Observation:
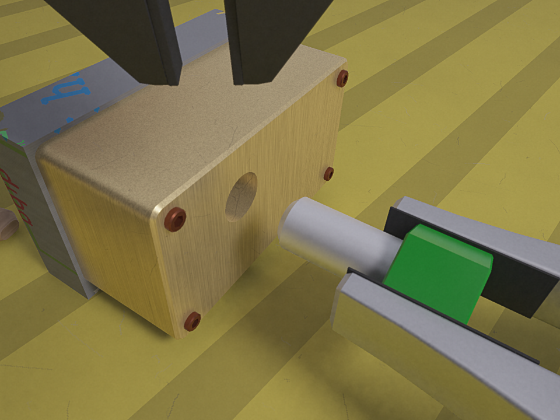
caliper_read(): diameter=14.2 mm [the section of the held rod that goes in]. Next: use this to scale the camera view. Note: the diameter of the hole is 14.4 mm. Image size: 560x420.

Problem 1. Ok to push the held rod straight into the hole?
Yes. It's lined up and straight, so push it straight in.
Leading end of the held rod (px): (288, 219)
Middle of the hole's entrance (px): (242, 197)
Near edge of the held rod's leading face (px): (281, 216)
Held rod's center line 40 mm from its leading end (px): (442, 293)
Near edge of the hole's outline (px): (230, 191)
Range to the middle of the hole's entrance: 12.1 cm
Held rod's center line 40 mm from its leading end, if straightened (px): (442, 293)
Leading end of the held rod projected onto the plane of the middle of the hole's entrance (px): (242, 197)
